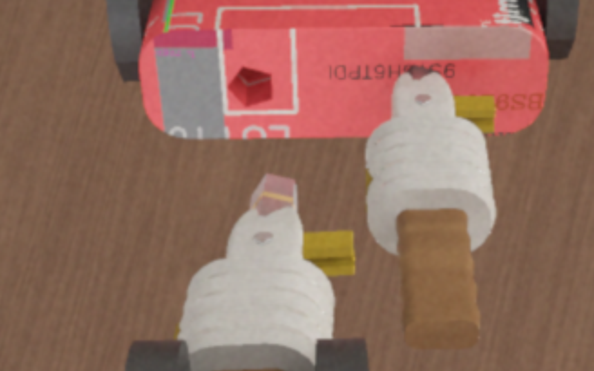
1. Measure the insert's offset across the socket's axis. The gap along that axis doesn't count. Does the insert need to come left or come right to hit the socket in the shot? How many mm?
Left, 4.1 mm
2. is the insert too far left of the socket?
no
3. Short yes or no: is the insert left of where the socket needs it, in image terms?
No
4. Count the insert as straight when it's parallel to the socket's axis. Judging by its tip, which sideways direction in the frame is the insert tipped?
Right
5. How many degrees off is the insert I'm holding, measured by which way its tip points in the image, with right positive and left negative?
2.5°
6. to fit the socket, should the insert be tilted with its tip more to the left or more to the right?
left
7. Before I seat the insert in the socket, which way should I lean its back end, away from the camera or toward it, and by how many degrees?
Away from the camera, by 7.2 degrees.
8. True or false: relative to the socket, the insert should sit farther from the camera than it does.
True
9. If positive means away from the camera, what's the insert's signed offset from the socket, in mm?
-3.1 mm
